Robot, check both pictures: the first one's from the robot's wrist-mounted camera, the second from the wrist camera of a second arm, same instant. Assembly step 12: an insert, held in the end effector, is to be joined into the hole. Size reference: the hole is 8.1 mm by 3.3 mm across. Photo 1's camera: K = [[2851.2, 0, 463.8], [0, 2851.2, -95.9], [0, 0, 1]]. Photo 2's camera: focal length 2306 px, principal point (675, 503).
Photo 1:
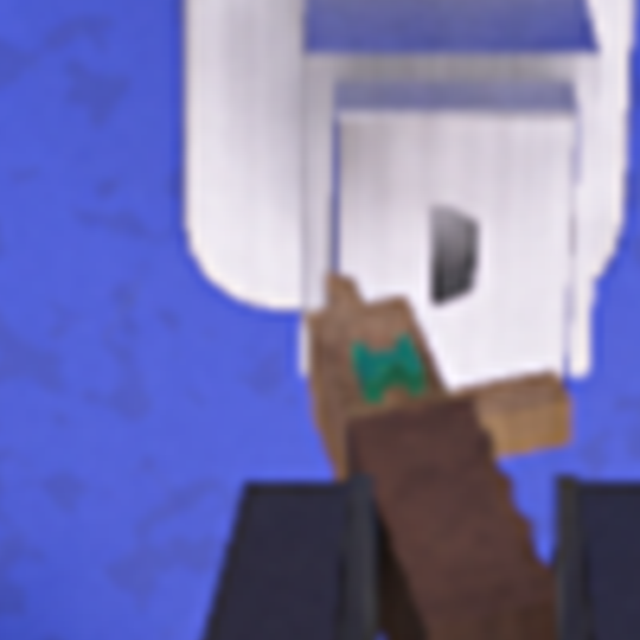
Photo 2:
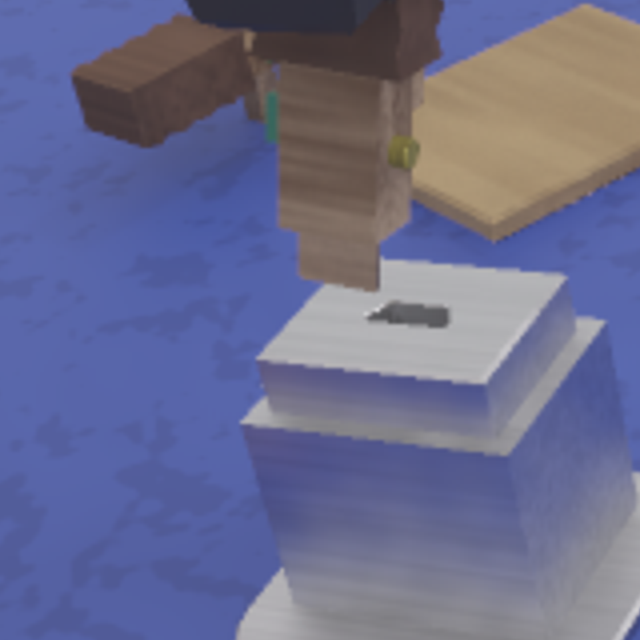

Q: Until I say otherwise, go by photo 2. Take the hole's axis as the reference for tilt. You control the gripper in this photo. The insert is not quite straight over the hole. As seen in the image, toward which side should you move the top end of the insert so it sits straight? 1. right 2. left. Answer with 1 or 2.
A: 2
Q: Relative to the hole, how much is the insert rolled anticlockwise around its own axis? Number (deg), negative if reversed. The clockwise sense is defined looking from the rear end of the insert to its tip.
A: 4
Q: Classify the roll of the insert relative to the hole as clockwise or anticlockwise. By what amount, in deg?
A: Anticlockwise, 4 deg
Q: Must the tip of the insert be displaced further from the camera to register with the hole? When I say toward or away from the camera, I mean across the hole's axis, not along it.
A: Yes
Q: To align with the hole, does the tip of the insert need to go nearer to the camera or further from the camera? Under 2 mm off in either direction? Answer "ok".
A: Further
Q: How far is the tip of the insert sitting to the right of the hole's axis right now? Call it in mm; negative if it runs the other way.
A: -4.9
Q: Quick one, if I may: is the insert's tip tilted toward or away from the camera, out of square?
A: Toward
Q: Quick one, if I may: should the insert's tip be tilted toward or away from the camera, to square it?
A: Away
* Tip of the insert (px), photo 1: (340, 308)
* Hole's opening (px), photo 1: (453, 256)
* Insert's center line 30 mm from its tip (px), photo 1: (461, 608)
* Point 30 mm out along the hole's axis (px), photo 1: (481, 488)
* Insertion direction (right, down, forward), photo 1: [-0.06, -0.35, 0.93]
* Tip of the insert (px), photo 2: (343, 281)
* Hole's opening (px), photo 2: (412, 313)
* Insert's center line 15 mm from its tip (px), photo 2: (346, 104)
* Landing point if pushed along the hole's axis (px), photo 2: (364, 364)
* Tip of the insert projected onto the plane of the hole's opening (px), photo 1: (338, 252)
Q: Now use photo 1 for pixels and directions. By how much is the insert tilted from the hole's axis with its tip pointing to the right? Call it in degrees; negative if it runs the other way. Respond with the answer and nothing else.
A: -12
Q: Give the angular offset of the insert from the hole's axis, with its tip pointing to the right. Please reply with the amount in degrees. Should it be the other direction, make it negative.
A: -12
